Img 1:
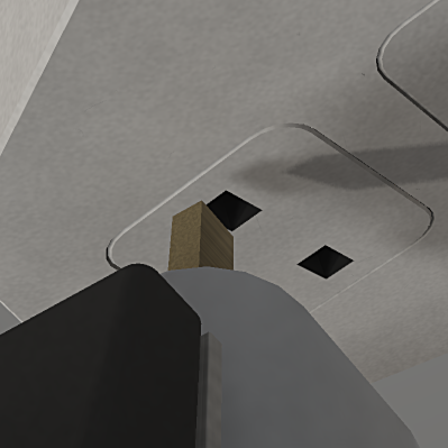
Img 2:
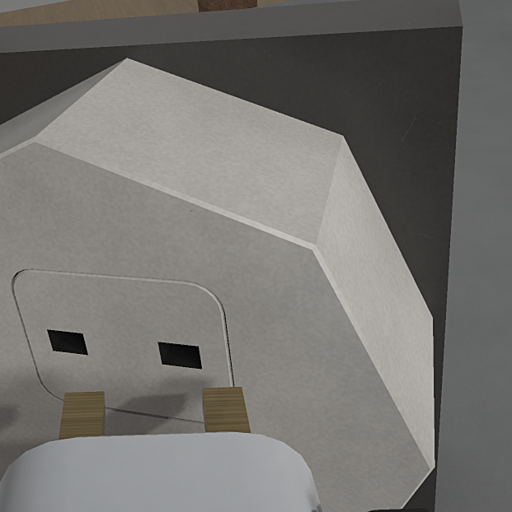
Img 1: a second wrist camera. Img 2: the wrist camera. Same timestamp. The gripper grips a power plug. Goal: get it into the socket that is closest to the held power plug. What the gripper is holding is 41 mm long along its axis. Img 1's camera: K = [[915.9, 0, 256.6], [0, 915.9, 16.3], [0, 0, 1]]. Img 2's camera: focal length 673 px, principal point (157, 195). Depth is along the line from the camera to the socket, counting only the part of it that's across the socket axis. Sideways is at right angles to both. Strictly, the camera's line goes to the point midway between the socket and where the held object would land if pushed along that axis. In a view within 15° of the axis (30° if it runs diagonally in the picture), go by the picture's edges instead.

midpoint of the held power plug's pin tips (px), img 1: (256, 284)
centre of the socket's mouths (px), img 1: (280, 238)
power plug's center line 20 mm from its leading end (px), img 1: (261, 428)
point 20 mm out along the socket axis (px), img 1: (327, 379)
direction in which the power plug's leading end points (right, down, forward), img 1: [-0.03, -0.45, 0.89]
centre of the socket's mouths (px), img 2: (121, 348)
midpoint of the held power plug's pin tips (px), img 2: (153, 396)
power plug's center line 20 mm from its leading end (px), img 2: (156, 502)
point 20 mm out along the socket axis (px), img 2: (74, 434)
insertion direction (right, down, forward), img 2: [0.33, -0.48, 0.82]
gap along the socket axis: 10.2 mm
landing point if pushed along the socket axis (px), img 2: (172, 354)
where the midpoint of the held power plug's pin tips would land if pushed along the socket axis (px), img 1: (235, 214)
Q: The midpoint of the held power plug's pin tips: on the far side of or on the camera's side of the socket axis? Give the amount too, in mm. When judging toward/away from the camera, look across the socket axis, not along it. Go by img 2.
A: camera's side, 4.7 mm
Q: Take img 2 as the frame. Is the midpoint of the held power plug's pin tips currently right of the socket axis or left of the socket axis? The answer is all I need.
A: right
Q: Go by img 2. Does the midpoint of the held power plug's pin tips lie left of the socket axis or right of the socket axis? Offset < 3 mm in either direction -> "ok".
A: right
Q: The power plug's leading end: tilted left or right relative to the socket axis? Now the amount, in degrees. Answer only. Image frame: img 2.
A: left, 18°
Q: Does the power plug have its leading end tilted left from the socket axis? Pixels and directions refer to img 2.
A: yes
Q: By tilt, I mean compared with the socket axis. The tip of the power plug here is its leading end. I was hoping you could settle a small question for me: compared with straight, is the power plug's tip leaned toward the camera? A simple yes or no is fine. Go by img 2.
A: No
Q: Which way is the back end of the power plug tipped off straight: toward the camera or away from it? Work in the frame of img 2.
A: The back end is tipped toward the camera.
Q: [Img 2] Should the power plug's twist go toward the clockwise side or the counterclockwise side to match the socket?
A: counterclockwise
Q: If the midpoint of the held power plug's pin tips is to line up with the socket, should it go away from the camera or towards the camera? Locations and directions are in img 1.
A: away
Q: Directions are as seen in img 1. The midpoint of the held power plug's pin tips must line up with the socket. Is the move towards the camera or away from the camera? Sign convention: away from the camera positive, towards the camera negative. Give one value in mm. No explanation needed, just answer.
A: 8.6
